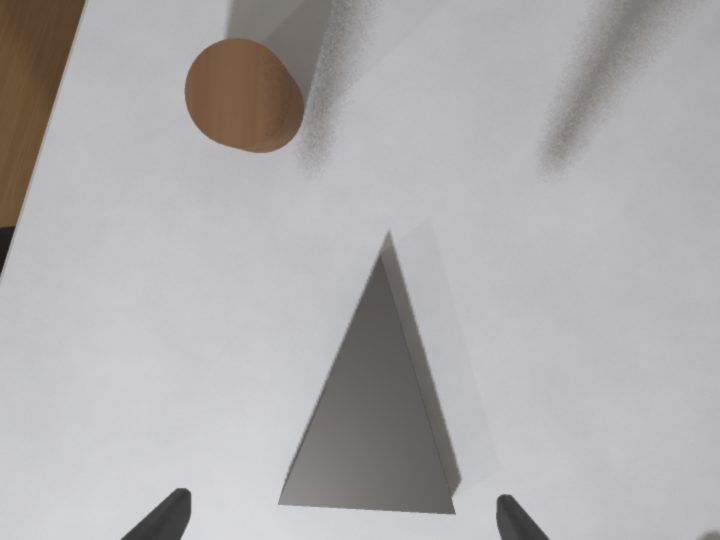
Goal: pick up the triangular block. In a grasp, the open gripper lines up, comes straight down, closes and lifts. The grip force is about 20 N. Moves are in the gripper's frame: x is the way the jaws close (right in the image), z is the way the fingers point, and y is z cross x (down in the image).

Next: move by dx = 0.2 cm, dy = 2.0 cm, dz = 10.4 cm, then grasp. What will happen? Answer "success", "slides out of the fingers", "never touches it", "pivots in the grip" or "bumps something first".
success

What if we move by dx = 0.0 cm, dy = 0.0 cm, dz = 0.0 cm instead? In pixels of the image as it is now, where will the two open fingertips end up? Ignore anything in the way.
(191, 502) and (496, 509)
